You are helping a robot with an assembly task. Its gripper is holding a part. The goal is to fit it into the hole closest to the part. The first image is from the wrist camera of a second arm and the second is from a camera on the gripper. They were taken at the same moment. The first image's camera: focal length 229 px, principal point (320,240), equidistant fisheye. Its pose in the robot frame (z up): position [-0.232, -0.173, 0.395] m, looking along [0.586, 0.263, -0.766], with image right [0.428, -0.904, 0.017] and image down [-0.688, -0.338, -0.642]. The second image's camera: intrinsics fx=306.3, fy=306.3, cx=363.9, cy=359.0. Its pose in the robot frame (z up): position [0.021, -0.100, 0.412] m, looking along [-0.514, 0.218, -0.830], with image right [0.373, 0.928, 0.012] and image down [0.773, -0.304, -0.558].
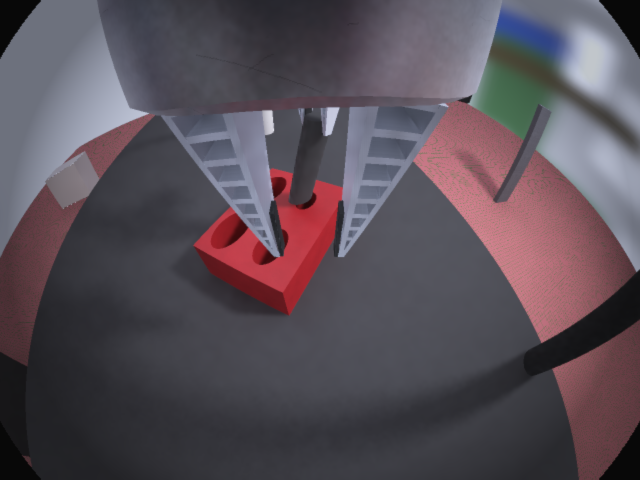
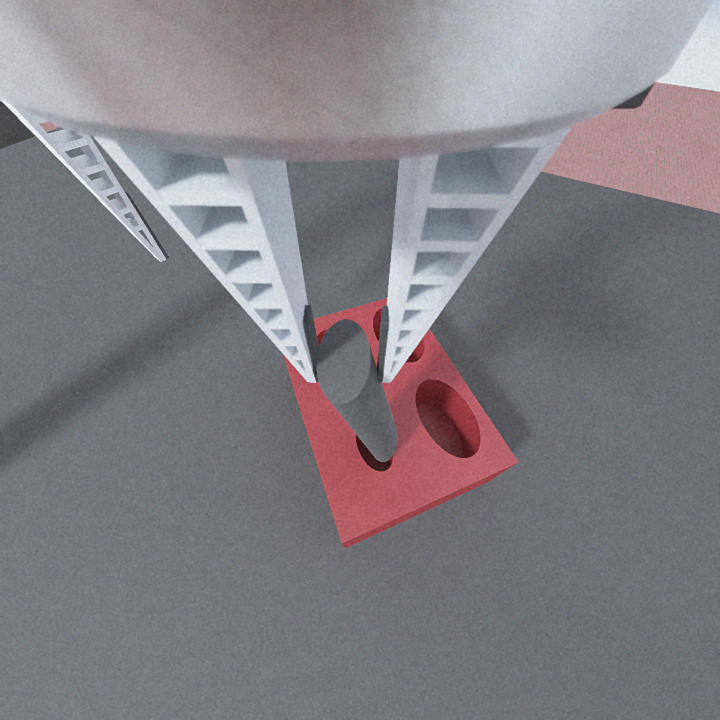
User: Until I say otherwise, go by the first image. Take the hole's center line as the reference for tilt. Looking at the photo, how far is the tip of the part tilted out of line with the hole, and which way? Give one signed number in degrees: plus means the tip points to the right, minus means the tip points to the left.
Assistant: -11.3°
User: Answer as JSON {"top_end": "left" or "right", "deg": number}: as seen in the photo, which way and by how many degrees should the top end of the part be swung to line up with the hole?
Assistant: {"top_end": "left", "deg": 11.3}
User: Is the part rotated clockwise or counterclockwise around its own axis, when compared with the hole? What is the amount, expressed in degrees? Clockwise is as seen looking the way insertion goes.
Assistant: 21.8° clockwise
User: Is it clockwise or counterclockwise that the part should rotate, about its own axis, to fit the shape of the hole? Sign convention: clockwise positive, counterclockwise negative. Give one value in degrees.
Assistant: -21.8
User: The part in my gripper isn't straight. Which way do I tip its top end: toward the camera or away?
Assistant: Away from the camera.
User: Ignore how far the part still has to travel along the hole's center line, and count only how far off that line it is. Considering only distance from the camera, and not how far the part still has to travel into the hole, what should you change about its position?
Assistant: Move it closer to the camera
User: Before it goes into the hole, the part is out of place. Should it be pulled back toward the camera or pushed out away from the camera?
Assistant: Pulled back
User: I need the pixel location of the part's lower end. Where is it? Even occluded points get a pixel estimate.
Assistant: (300,197)
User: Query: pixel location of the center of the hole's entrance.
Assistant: (306,200)
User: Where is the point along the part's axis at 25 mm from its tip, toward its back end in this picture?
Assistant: (303,182)
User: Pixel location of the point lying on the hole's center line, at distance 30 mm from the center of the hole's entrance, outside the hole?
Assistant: (305,181)
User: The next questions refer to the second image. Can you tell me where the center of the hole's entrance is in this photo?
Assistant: (374,444)
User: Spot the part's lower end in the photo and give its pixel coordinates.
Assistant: (382,435)
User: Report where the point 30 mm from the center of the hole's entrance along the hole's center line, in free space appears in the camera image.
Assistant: (376,427)
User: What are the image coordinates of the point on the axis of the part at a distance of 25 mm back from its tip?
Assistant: (377,425)
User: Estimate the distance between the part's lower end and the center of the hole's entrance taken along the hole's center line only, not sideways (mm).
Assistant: 3.8
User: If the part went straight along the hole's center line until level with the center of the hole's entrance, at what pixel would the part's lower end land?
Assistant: (382,437)
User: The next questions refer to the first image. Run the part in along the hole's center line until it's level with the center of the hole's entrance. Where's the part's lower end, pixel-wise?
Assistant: (300,200)
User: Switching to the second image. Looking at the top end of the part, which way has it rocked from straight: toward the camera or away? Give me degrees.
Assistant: Toward the camera, 7.6°
